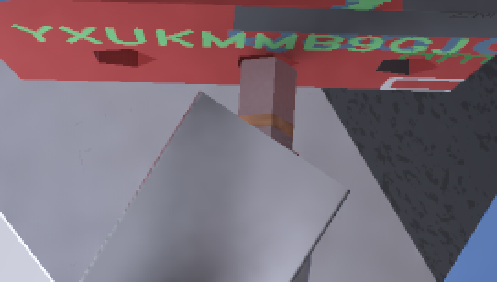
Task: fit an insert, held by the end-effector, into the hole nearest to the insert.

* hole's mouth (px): (265, 62)
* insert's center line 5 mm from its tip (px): (265, 101)
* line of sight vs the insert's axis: 66 deg
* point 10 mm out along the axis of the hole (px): (264, 130)
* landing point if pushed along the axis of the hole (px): (267, 58)
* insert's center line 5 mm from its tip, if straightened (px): (266, 102)
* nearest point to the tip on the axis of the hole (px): (265, 71)

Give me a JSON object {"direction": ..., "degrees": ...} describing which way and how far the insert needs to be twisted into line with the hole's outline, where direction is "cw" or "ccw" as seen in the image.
{"direction": "cw", "degrees": 6}

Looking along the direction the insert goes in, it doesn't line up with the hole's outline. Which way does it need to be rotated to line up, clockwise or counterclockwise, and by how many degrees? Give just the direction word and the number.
clockwise 6

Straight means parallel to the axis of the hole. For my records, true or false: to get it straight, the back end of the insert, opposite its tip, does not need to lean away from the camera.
False

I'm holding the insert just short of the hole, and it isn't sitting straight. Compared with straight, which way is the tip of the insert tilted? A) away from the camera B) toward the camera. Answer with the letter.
A

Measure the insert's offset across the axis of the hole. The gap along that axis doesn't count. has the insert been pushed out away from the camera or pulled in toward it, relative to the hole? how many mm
pulled in toward the camera, 2.0 mm
